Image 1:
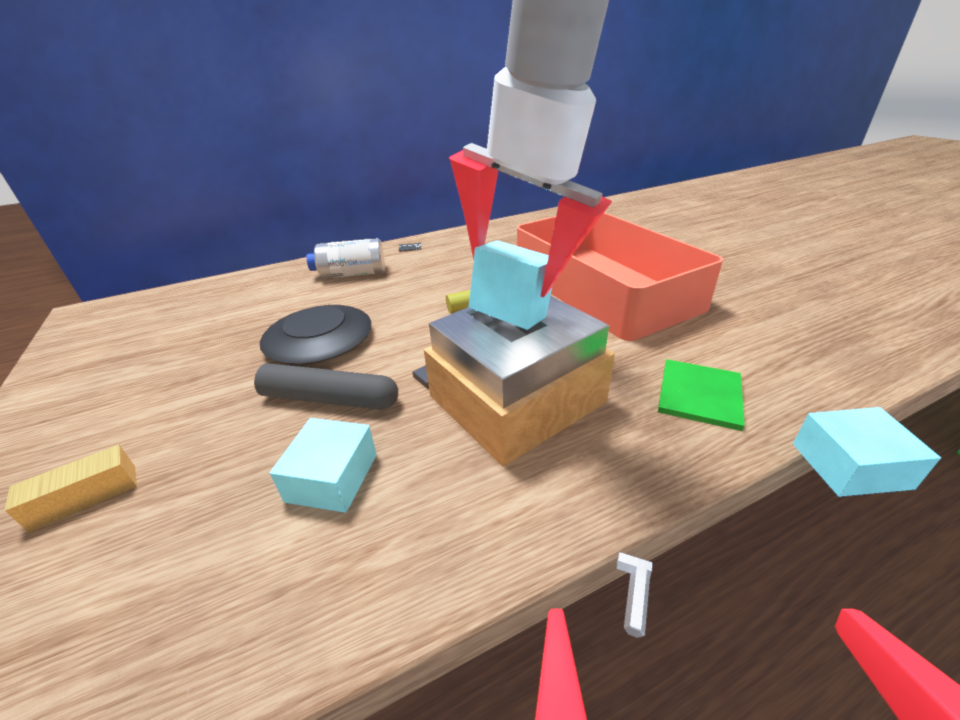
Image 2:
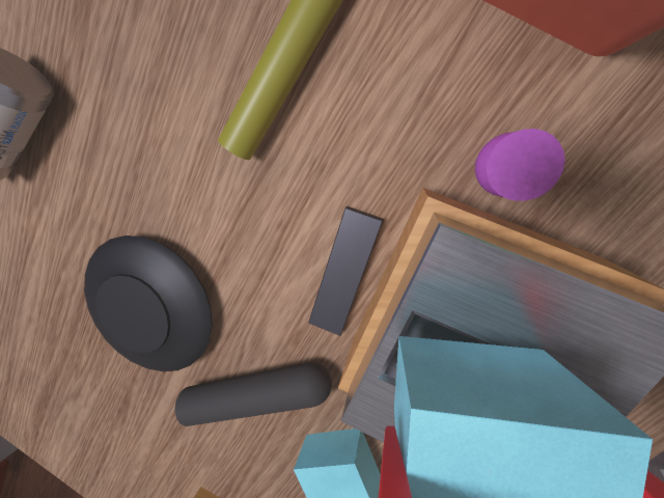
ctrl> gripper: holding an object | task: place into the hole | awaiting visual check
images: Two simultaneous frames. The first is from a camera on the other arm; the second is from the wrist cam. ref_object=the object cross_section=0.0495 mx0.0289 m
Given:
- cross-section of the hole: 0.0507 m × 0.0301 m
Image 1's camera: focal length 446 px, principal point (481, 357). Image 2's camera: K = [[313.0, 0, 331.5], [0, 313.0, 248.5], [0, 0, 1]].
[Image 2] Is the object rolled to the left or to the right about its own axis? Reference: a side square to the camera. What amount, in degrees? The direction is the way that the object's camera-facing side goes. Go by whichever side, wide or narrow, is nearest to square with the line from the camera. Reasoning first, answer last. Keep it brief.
Across its leading end, its midline runs from (396, 372) to (538, 388)
Square to the camera, that would run from (403, 405) to (531, 353)
So it's rolled about 31° to the right
Answer: 31° right
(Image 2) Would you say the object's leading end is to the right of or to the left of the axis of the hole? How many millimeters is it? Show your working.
Leading end at (465, 380), hole at (461, 376)
Gap along the axis ≈ 4.4 mm
Pushed straight in, it lands at (463, 372)
Its miss has a component of 2.7 px to the right
Scale that way ≈ 2.77 px/mm
Offset = 2.7 / 2.77 = 1.0 mm
Answer: 1.0 mm right
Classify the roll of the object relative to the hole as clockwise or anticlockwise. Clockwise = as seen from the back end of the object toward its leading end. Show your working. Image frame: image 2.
Across its leading end, its midline runs from (396, 372) to (538, 388)
Matched to the hole, that would run from (401, 351) to (531, 409)
So it's rolled about 20° anticlockwise
Answer: Anticlockwise
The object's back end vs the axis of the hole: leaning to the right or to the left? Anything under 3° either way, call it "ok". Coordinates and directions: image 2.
Right
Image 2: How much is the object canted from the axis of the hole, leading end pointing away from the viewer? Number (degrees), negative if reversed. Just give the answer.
+8
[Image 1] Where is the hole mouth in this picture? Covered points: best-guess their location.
(505, 318)
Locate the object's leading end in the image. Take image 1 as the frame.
(507, 312)
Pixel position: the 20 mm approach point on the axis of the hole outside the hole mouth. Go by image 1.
(505, 294)
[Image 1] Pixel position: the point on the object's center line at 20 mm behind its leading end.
(511, 286)
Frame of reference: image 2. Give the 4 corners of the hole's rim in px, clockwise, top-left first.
(415, 316), (549, 375), (505, 433), (383, 376)
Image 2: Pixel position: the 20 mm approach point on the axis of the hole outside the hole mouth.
(471, 416)
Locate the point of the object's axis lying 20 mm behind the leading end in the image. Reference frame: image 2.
(482, 414)
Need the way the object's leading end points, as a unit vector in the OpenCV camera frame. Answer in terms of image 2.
[0.15, -0.10, 0.98]
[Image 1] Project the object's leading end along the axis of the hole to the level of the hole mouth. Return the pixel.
(507, 317)
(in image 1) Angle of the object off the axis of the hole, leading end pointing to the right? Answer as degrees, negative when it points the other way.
-9
